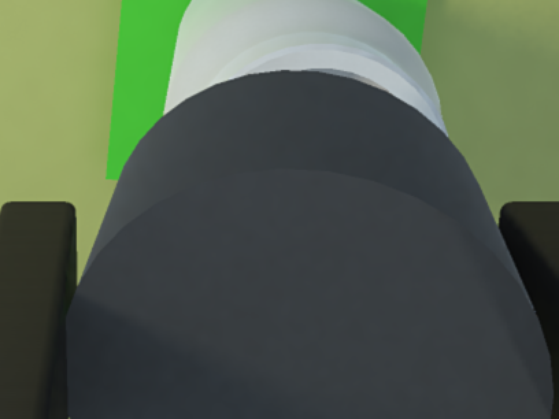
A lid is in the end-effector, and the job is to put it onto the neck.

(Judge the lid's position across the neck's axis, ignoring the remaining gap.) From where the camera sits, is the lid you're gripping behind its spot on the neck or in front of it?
In front
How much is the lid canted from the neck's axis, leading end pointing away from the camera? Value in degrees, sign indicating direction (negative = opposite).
-7
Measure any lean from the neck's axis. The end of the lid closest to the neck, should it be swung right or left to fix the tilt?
It should be swung left.
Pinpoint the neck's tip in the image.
(319, 175)
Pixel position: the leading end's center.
(294, 246)
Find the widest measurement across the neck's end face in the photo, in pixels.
257 px
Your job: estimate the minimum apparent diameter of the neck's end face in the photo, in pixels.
246 px
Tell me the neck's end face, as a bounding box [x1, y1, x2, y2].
[192, 49, 449, 296]
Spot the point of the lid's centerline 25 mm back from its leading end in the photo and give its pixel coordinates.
(296, 381)
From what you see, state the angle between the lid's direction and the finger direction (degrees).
9°
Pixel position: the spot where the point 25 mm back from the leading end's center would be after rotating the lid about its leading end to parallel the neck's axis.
(319, 345)
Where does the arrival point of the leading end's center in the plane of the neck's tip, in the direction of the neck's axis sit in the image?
(274, 171)
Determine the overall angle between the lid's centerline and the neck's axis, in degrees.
10°
